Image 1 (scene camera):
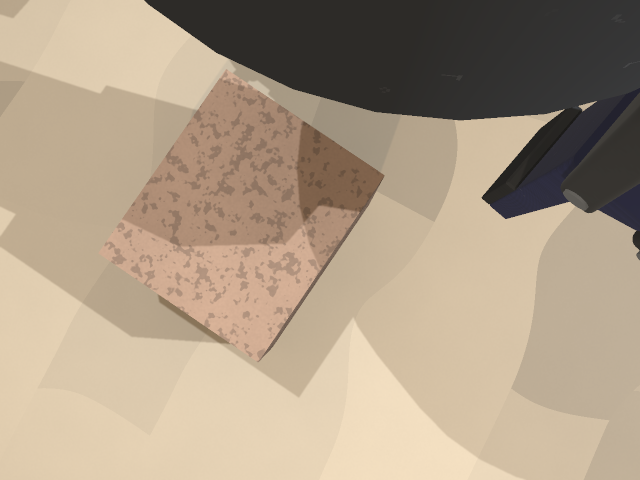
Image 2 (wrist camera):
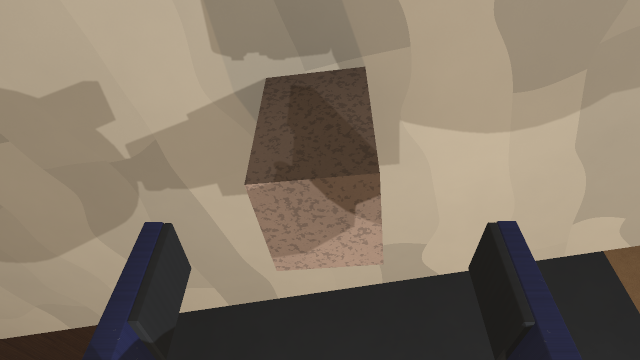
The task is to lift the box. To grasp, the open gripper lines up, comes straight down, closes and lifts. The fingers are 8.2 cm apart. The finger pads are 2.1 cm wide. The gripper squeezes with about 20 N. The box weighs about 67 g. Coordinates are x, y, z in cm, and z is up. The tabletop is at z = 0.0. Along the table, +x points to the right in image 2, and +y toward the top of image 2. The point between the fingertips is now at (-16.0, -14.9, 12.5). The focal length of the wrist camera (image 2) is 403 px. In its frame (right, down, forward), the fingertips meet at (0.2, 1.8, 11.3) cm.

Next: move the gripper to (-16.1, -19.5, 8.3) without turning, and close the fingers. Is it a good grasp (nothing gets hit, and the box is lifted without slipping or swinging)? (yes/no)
no

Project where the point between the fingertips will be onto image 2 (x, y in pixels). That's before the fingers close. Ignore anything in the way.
(324, 228)

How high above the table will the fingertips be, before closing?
8.3 cm
